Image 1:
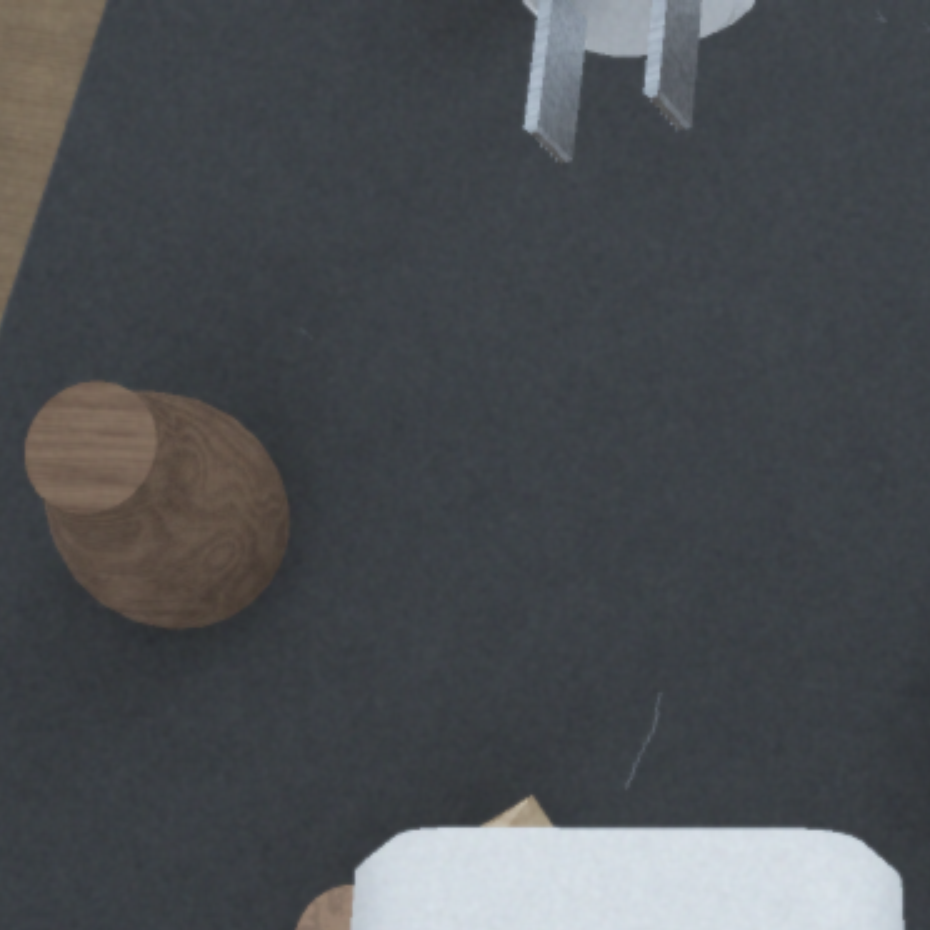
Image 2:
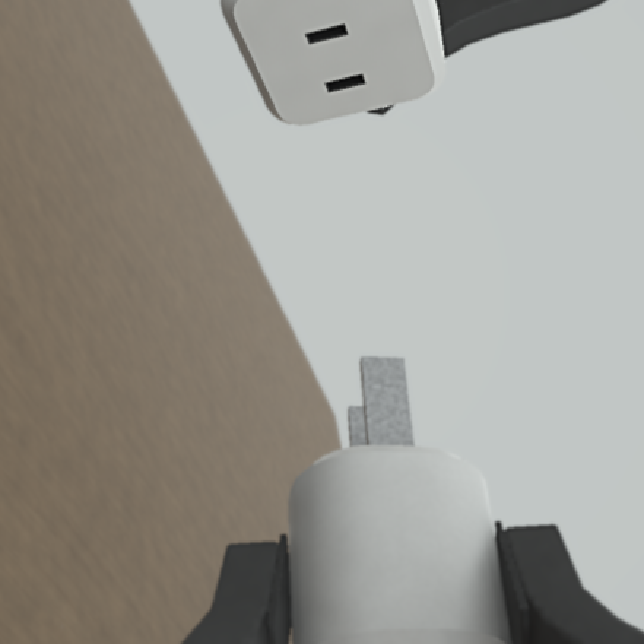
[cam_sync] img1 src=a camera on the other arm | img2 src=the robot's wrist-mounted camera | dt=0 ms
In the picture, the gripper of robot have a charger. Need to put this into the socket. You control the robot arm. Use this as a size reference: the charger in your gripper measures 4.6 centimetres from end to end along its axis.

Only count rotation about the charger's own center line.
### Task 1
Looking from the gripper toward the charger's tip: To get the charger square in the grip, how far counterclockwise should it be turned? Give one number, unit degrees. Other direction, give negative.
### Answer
12
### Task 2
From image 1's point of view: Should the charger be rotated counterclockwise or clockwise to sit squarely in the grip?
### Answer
clockwise
